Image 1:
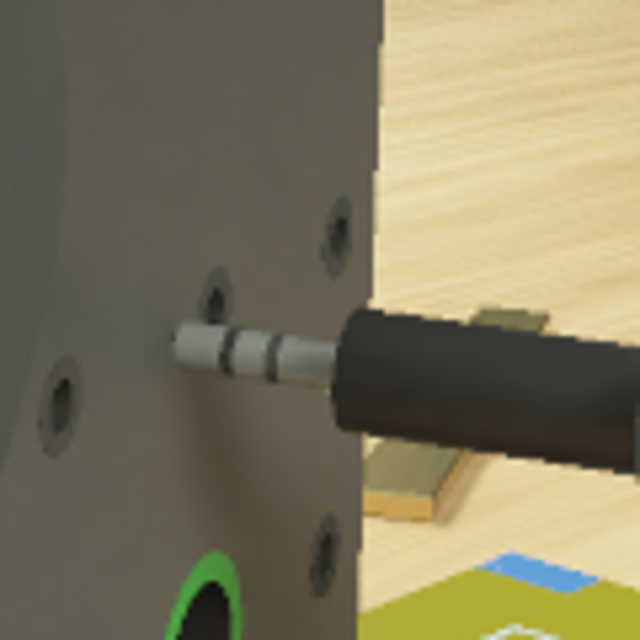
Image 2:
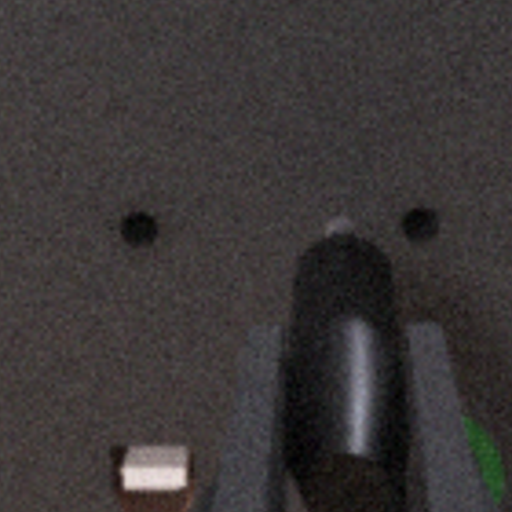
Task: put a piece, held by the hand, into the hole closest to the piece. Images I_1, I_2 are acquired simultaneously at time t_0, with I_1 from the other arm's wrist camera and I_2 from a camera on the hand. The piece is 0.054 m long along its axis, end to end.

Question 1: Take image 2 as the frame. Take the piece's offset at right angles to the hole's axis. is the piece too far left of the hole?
yes
